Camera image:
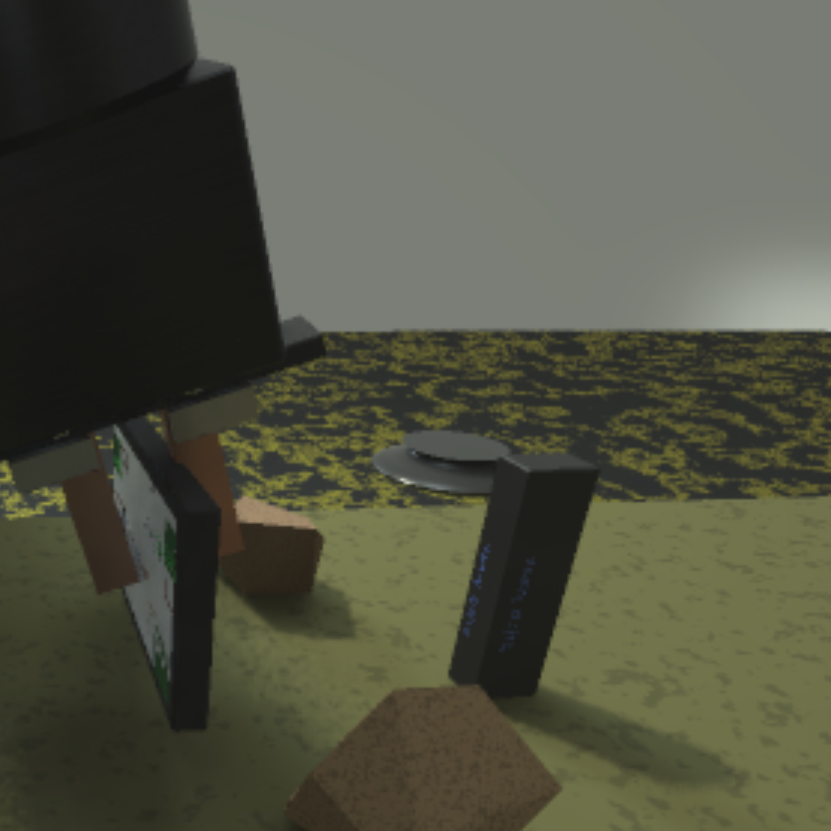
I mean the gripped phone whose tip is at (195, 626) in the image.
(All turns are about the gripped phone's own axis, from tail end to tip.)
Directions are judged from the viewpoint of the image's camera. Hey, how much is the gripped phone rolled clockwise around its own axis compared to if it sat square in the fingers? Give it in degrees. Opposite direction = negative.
+18
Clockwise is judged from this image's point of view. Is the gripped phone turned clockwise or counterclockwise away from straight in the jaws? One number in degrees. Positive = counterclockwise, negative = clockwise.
-18
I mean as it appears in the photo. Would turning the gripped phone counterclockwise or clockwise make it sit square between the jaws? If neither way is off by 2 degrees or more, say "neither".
Counterclockwise
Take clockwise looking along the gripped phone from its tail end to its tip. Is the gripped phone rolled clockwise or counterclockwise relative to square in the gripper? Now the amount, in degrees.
Counterclockwise, 18 degrees
